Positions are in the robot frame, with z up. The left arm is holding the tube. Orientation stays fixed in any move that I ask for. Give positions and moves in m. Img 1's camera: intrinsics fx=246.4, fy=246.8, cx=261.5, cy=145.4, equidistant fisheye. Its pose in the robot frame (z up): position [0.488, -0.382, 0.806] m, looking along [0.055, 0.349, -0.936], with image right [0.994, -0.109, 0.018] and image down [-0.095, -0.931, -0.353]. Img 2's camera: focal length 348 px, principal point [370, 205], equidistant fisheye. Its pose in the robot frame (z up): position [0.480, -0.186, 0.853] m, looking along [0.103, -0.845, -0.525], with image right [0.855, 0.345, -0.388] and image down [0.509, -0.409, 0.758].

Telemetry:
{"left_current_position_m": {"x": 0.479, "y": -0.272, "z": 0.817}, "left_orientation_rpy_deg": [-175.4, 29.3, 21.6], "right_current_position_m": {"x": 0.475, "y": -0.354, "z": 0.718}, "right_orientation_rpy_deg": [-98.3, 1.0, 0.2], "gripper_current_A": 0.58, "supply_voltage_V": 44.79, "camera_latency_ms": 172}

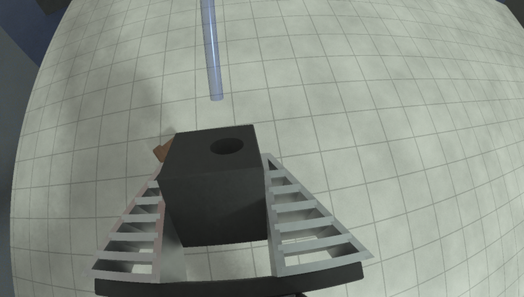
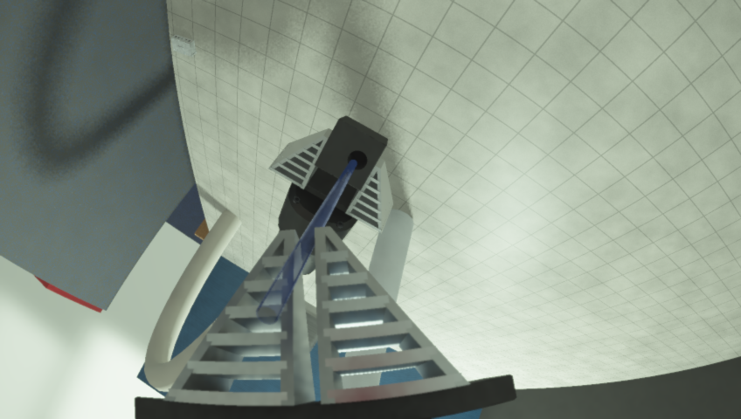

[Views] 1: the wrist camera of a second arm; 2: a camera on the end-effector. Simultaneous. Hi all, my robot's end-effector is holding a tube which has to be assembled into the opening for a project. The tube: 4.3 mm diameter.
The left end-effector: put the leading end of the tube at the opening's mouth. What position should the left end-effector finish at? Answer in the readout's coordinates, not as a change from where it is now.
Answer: {"x": 0.480, "y": -0.284, "z": 0.805}

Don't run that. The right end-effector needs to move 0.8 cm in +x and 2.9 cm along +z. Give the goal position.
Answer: {"x": 0.483, "y": -0.354, "z": 0.747}
